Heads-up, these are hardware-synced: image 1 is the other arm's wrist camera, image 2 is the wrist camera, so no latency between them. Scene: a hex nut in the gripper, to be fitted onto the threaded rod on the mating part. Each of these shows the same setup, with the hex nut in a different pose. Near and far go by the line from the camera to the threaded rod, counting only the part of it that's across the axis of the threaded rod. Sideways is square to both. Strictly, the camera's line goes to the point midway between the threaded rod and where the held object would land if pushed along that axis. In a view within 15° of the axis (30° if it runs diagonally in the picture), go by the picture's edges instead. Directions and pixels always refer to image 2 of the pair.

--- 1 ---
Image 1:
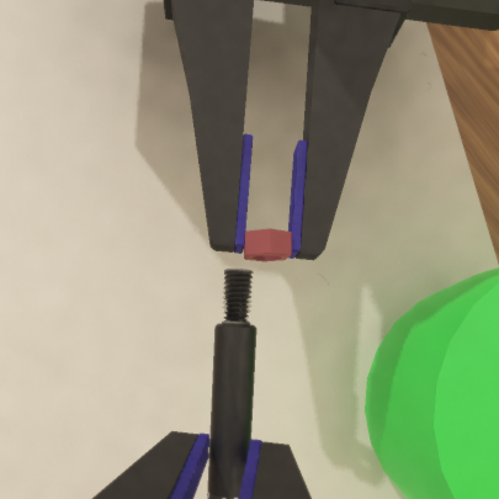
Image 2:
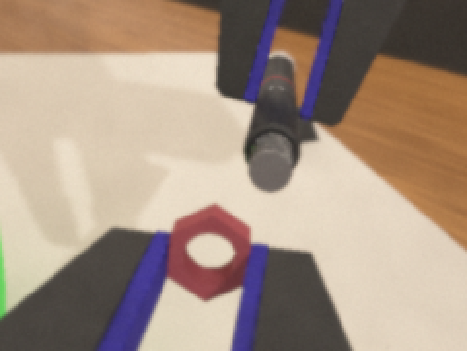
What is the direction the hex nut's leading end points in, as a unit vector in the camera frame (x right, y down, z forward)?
[0.01, -0.19, 0.98]

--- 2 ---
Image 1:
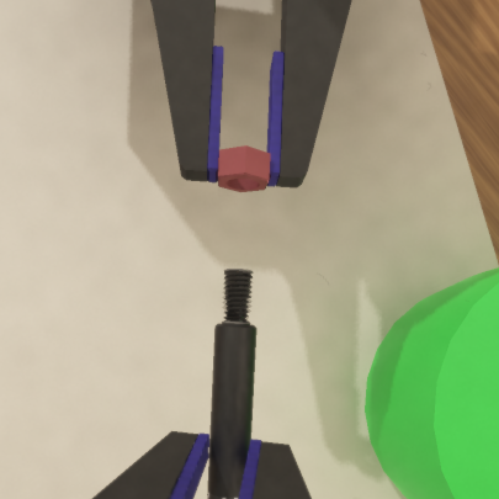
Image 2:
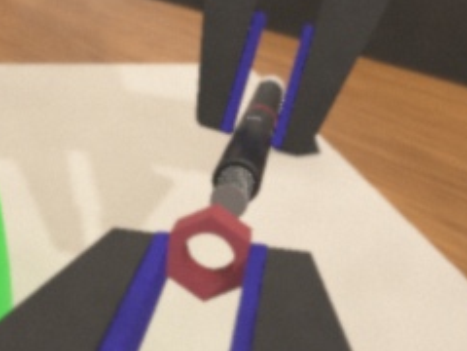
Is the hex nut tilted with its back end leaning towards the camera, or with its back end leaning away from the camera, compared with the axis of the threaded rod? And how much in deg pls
0 degrees
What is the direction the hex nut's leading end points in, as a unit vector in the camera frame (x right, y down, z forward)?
[0.09, -0.19, 0.98]

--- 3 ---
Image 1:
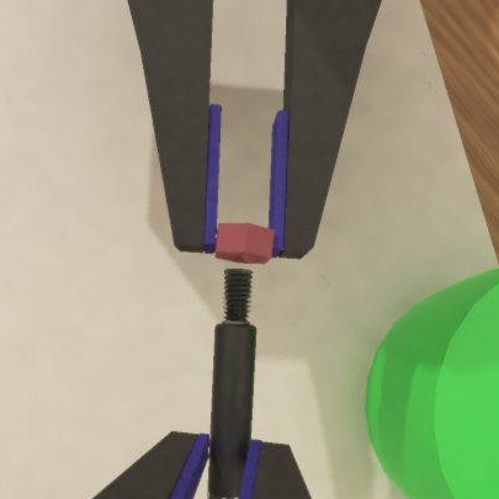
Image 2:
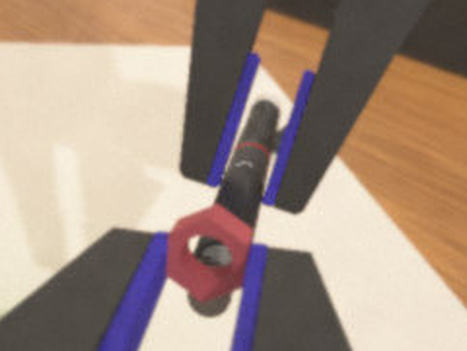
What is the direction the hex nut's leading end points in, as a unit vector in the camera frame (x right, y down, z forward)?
[0.15, -0.22, 0.96]

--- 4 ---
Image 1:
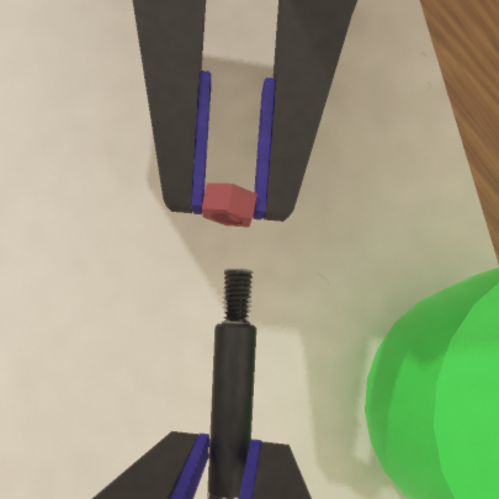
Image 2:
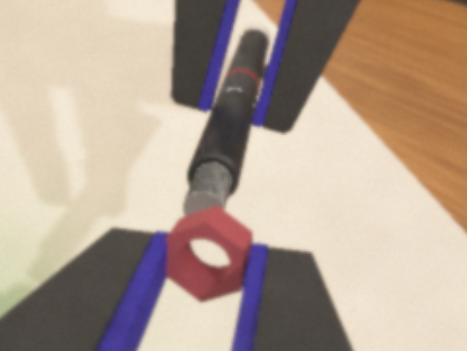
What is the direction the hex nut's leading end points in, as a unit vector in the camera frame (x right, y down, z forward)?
[0.22, -0.31, 0.92]

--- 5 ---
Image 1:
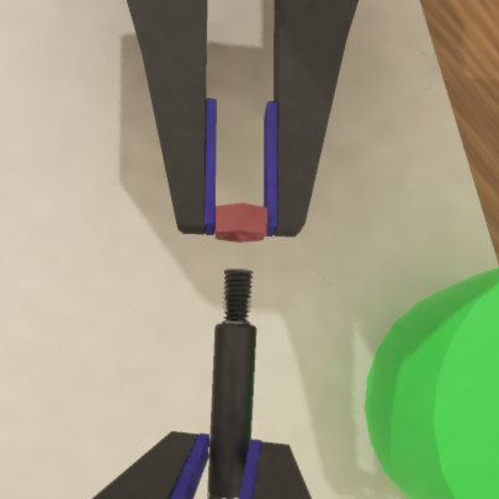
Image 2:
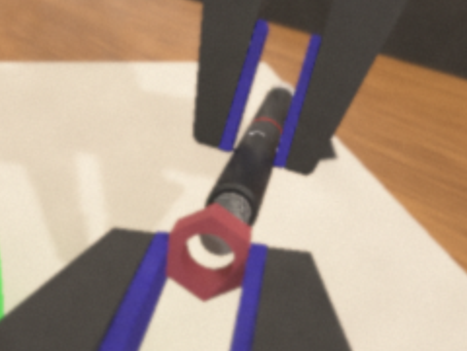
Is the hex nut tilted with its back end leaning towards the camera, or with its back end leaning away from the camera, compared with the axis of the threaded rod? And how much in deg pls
1 degree towards
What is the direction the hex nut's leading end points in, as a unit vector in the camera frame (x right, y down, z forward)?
[0.09, -0.19, 0.98]

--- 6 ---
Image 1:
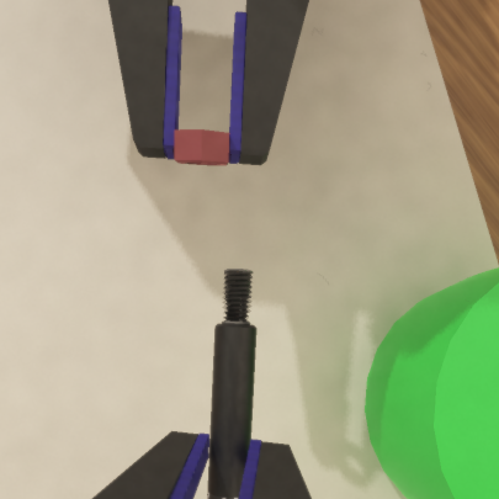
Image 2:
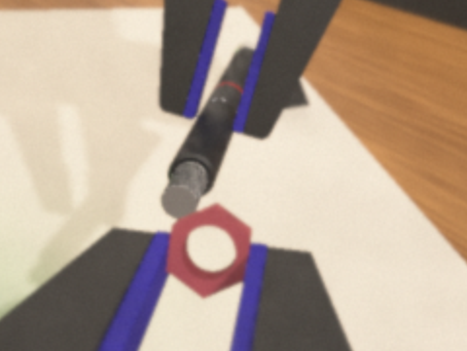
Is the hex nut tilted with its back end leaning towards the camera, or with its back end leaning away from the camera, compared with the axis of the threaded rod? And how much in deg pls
17 degrees towards
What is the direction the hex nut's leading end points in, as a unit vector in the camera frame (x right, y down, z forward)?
[0.05, 0.01, 1.00]
